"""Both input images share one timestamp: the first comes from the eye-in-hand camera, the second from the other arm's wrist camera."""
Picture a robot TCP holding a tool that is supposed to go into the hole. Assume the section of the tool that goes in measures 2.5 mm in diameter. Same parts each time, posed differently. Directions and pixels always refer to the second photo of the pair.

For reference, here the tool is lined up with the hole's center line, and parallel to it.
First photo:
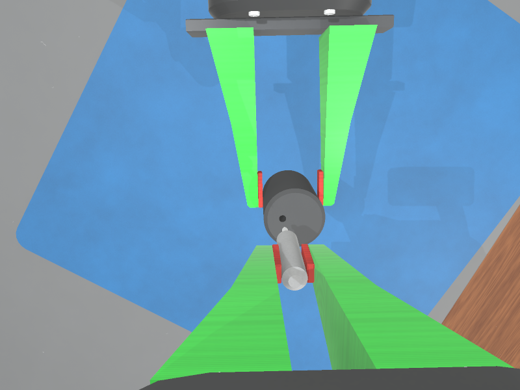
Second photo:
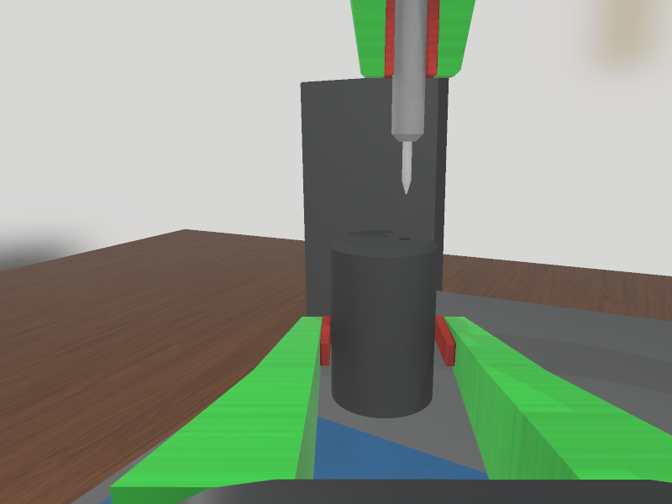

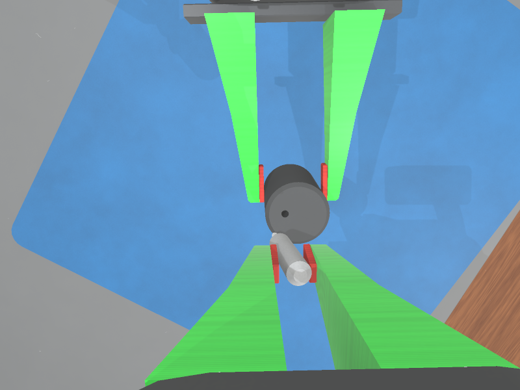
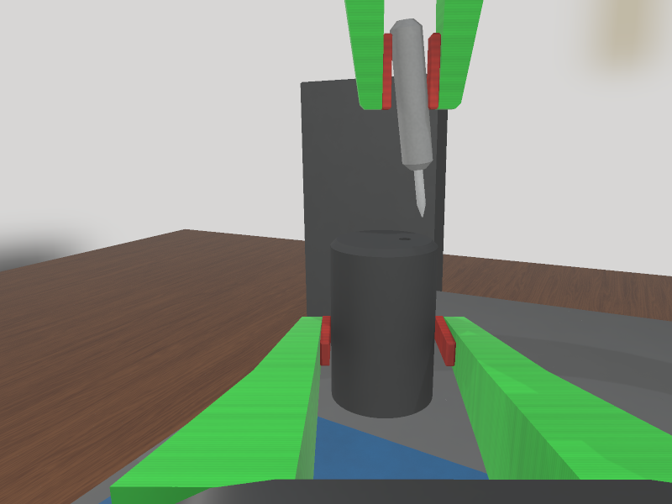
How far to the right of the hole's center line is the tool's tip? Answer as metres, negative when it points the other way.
0.0047
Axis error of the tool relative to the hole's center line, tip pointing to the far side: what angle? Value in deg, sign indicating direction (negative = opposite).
6
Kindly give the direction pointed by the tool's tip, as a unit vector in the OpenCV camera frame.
[0.13, 0.94, 0.30]

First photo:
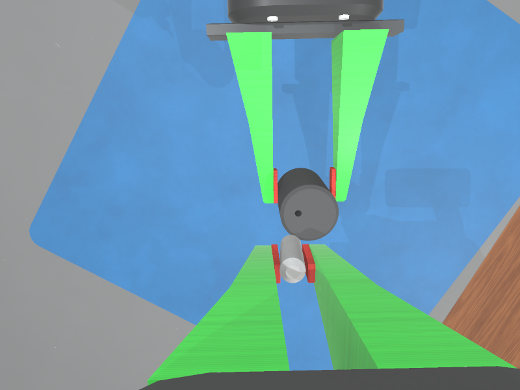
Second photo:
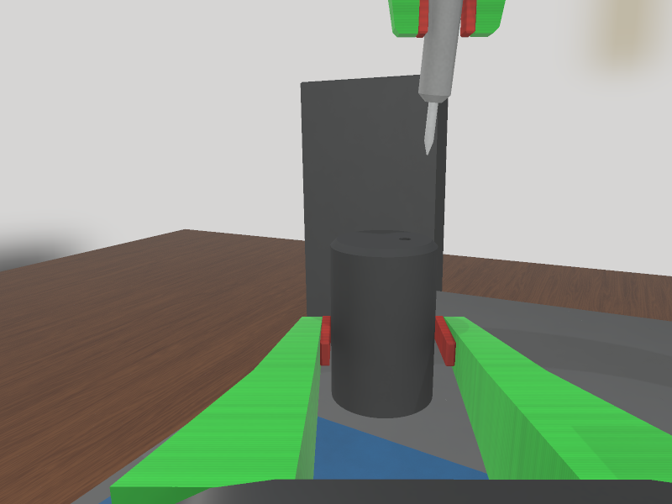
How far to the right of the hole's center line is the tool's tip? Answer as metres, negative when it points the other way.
0.0054
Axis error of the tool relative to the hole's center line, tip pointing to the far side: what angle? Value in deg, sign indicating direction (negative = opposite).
8
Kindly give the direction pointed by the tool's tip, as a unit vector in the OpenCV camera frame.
[-0.06, 0.93, 0.35]

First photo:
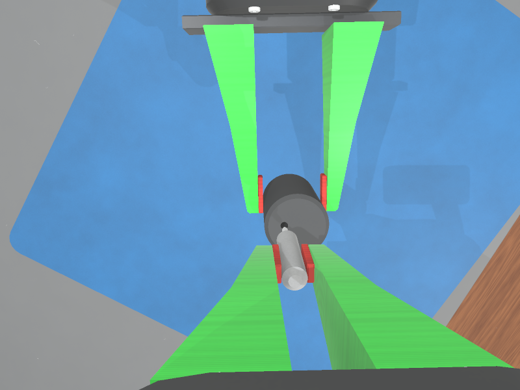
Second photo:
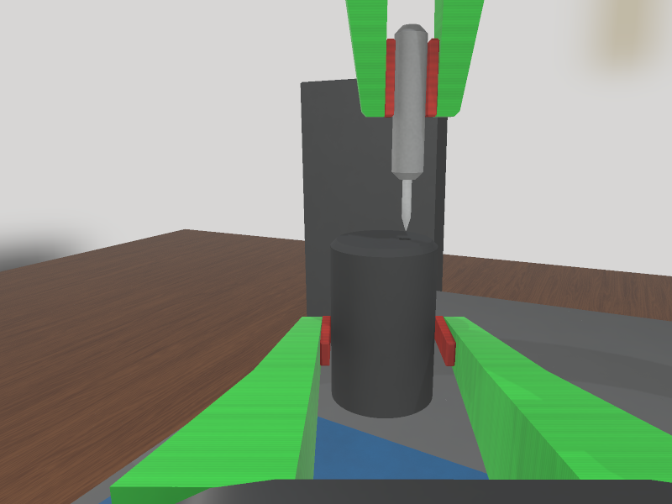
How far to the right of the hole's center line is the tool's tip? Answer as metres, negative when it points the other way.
0.0001
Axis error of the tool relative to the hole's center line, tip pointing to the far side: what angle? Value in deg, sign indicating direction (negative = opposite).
0
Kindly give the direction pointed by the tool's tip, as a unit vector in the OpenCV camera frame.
[0.00, 0.98, 0.22]
